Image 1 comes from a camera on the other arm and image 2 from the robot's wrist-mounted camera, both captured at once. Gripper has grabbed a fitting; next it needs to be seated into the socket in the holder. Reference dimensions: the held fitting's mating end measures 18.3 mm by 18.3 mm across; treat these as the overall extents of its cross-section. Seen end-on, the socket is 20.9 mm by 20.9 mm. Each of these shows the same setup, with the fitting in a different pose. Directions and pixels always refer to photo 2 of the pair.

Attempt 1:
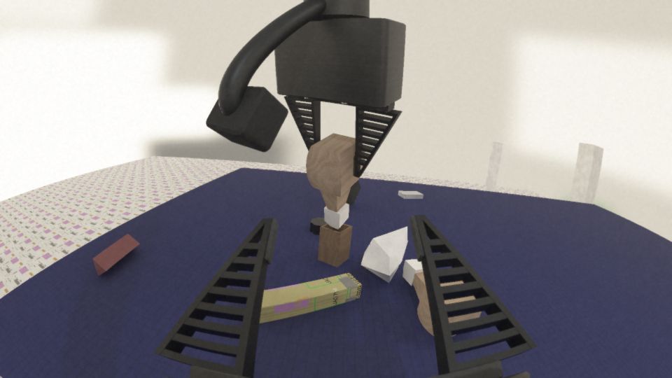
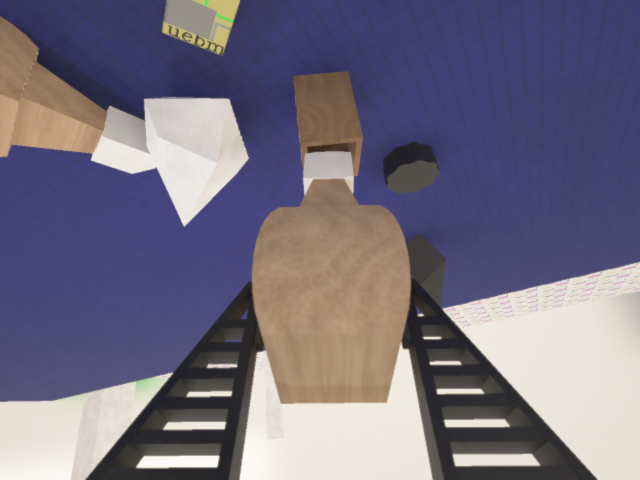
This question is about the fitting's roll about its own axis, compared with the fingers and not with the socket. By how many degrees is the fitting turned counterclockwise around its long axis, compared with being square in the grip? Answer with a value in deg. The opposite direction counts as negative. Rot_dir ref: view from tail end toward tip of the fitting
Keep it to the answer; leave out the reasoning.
0
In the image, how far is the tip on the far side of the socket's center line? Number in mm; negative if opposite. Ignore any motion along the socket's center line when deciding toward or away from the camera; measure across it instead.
-3.7
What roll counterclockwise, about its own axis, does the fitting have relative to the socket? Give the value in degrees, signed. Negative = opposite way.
0
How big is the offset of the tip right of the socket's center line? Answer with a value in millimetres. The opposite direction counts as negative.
-1.5
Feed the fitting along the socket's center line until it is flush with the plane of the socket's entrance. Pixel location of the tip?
(327, 155)

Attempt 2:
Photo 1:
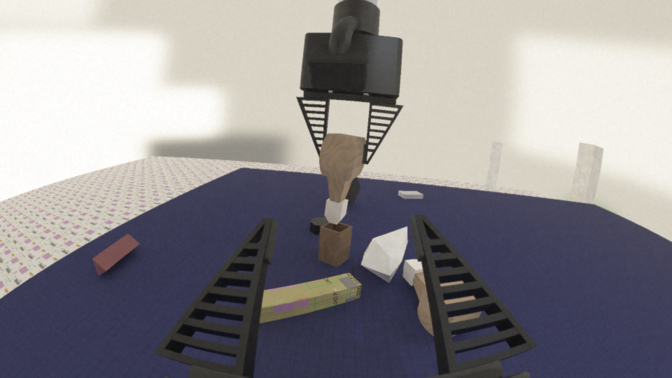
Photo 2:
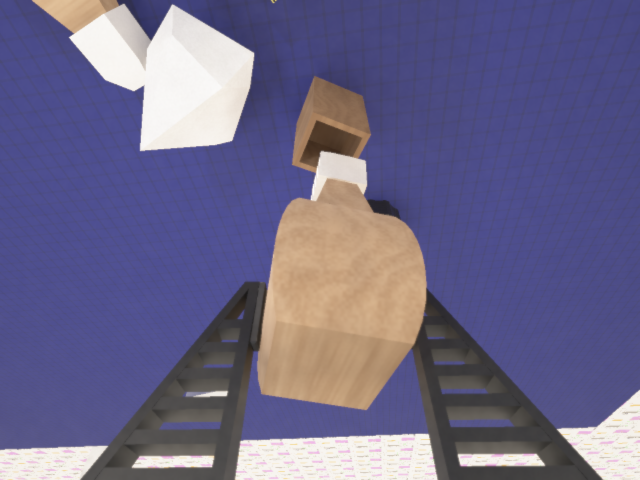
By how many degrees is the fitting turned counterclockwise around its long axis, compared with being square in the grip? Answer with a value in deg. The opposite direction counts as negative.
-13
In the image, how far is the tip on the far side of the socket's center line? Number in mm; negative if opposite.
5.5
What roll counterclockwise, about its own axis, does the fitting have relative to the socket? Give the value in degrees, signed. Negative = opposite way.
11
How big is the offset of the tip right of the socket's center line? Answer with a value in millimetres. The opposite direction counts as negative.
3.4
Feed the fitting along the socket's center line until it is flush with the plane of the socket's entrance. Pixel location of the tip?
(338, 160)

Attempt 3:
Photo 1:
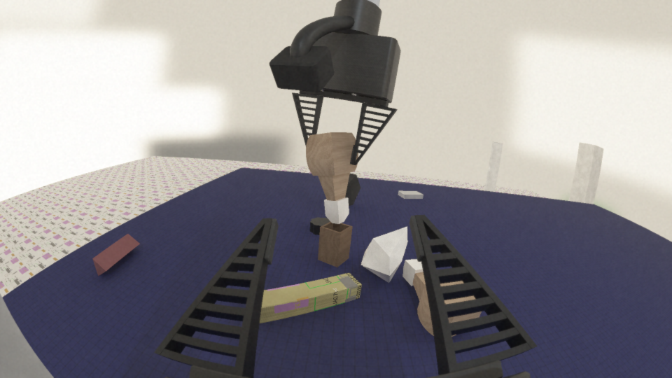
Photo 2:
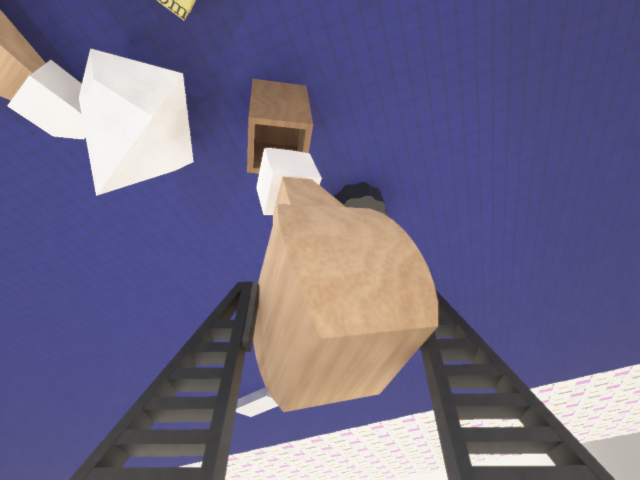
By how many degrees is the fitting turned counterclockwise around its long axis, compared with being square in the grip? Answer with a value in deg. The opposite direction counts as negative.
-19
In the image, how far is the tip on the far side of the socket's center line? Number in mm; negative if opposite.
2.0
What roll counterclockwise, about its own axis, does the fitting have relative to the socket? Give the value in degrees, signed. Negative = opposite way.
-7
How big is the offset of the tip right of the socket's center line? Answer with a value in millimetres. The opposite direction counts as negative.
-0.2
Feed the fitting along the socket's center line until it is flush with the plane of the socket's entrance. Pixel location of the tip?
(278, 153)

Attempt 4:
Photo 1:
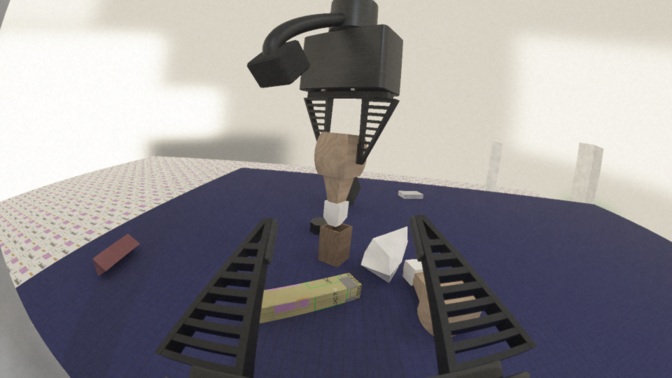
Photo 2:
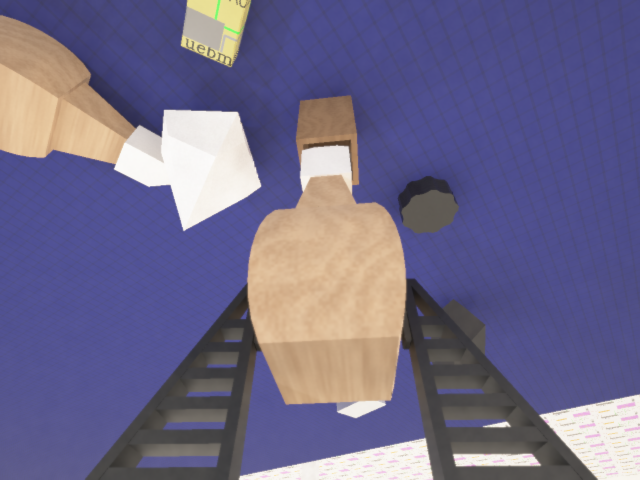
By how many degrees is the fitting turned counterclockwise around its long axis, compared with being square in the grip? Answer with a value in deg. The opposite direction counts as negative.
3
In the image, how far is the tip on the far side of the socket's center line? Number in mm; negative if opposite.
-6.0
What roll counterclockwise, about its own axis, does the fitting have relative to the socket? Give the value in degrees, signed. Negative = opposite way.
-1
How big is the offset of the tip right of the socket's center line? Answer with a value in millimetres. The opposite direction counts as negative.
-1.0
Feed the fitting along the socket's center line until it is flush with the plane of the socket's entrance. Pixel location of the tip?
(326, 151)

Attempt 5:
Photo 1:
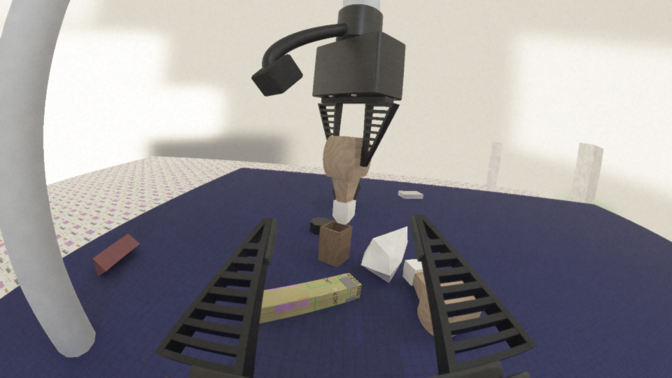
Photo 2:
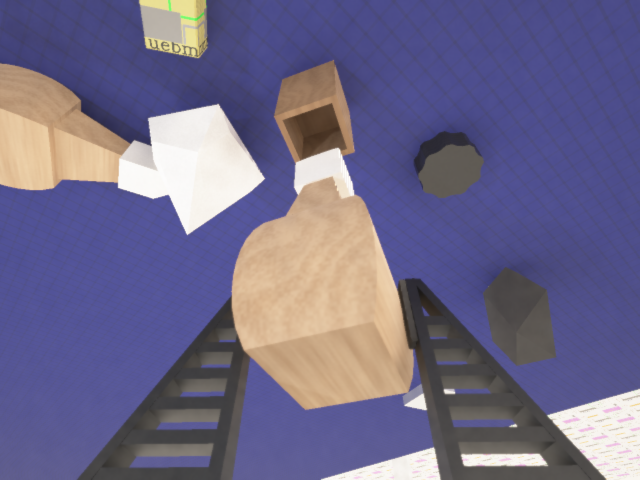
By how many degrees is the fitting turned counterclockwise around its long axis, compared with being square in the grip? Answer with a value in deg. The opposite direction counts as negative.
19
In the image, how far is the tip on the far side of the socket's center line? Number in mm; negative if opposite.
12.4
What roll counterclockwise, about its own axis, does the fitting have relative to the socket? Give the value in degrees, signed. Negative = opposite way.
1
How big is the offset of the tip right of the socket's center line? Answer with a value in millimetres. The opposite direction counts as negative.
3.7
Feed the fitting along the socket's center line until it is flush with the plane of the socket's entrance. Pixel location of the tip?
(324, 161)
